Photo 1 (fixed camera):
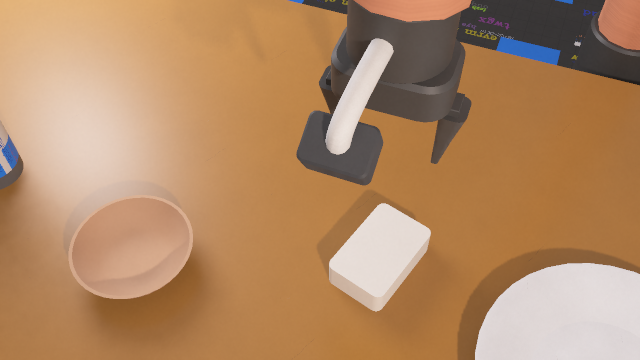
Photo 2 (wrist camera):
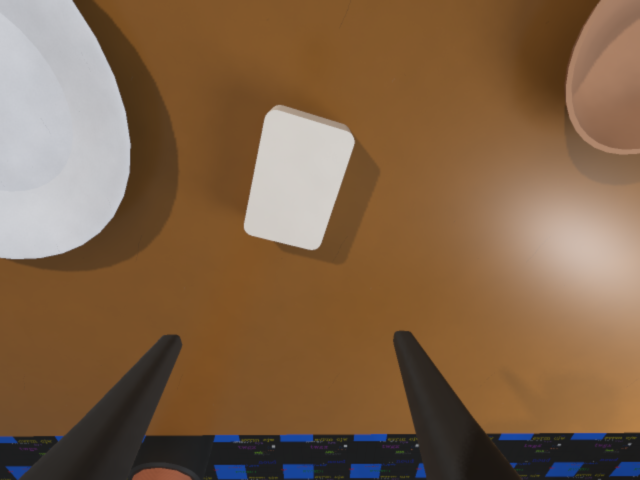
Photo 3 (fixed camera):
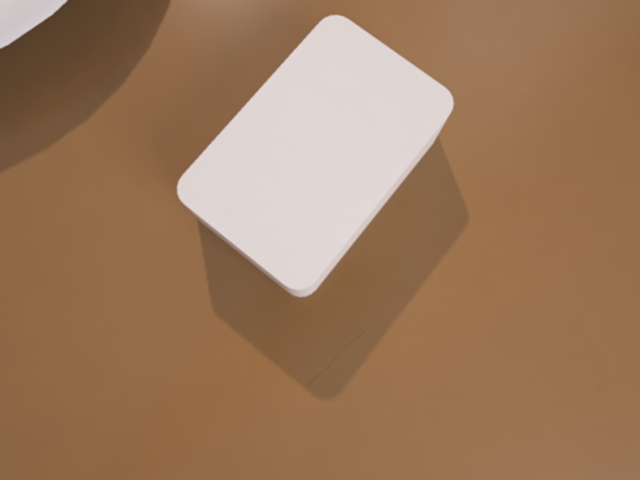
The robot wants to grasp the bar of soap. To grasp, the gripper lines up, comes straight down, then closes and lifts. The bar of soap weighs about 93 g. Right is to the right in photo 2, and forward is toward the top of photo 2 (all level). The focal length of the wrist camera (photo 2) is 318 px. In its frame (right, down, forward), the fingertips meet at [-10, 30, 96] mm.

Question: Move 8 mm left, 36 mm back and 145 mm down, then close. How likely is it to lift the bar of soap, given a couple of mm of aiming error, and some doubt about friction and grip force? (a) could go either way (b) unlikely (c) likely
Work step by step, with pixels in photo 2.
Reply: Open fingertips: [252, 229] and [337, 227]
Their height above the table: 7 mm
Way in: clear.
The fingers overlap it by 18 mm from their tips.
They meet a corner or a slope.
That's too steep for friction to hold.
Answer: b
